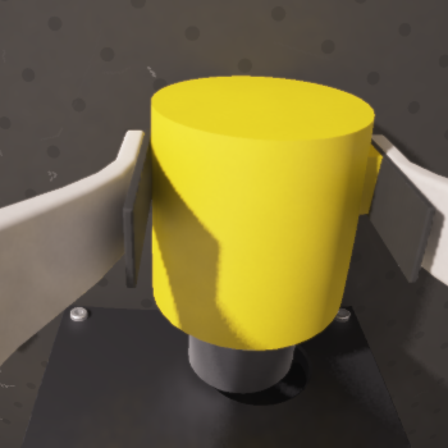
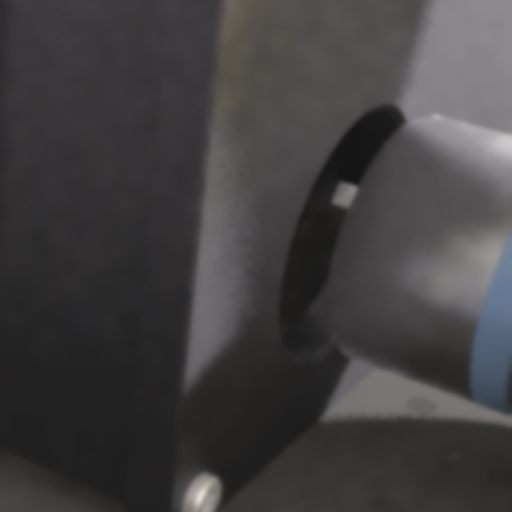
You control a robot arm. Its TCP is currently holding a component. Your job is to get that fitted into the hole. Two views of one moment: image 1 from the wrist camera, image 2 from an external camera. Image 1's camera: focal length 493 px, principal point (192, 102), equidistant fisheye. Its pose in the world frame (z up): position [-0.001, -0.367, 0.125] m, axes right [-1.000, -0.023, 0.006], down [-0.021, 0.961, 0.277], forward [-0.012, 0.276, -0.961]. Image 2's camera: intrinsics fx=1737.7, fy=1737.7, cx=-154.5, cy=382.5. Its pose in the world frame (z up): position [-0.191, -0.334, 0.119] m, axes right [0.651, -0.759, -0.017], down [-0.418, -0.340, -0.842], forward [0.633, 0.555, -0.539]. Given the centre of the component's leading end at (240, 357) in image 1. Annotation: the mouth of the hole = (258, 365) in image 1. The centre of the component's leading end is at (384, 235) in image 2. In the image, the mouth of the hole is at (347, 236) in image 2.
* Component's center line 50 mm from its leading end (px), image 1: (255, 204)
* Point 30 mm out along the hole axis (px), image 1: (270, 283)
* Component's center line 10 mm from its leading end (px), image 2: (467, 261)
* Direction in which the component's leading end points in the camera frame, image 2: [-0.76, -0.34, 0.56]
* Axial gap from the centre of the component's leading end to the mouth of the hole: 2 mm
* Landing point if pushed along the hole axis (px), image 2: (367, 230)
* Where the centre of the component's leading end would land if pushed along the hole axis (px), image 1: (239, 362)
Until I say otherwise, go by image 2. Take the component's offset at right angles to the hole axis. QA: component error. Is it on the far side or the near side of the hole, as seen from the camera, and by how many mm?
Far side, 5 mm
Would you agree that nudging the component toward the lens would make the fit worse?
No
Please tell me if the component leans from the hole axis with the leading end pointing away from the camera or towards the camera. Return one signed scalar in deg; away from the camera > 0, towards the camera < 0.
0
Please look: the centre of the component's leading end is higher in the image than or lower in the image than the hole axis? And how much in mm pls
Higher, 1 mm
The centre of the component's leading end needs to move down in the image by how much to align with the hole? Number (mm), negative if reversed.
+1
